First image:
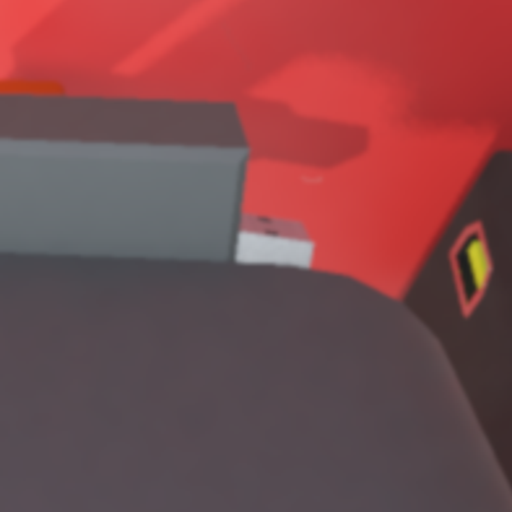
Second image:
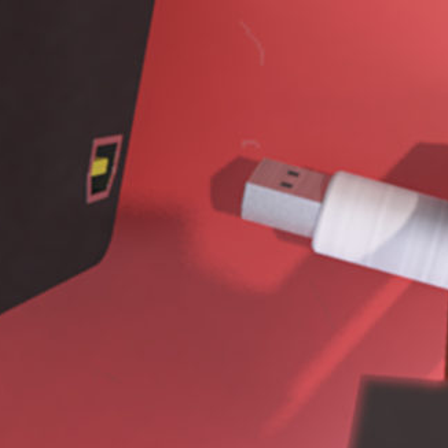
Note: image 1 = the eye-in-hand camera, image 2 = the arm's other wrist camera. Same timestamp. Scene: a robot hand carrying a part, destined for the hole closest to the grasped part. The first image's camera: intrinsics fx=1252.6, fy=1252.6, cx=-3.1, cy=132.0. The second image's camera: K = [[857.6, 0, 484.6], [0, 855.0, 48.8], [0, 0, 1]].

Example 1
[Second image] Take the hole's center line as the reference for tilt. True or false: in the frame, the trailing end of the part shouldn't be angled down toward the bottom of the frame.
True

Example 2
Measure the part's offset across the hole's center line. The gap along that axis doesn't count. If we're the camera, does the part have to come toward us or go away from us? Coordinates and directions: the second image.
away from us

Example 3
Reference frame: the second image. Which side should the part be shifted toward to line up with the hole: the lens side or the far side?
the far side
